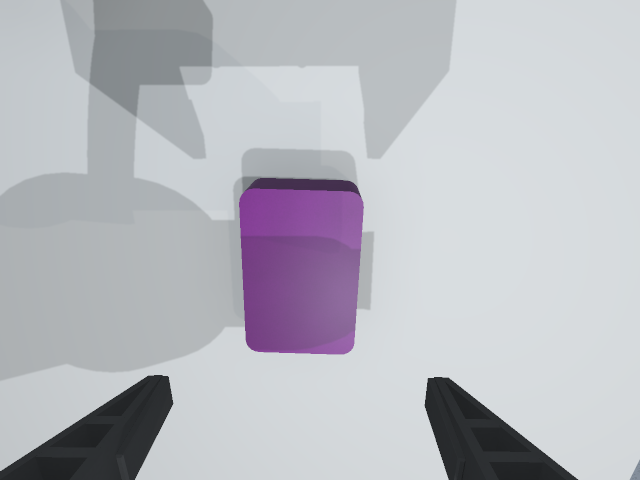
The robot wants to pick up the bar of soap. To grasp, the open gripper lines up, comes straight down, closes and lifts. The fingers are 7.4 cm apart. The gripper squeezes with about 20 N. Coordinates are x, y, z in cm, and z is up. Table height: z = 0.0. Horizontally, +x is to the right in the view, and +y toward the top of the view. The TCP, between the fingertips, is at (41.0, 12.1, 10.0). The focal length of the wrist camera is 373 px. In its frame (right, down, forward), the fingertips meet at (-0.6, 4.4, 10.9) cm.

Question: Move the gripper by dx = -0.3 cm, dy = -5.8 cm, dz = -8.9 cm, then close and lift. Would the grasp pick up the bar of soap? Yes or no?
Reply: No

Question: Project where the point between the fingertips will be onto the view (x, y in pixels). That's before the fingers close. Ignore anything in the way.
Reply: (305, 358)

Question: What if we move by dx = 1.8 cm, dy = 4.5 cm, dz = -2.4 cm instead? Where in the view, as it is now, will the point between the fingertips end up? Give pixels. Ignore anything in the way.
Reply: (358, 217)

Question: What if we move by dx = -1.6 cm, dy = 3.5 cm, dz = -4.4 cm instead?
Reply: (260, 228)

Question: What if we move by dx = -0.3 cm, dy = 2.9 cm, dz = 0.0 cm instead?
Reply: (286, 302)

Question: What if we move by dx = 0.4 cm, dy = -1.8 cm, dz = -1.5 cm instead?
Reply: (314, 401)
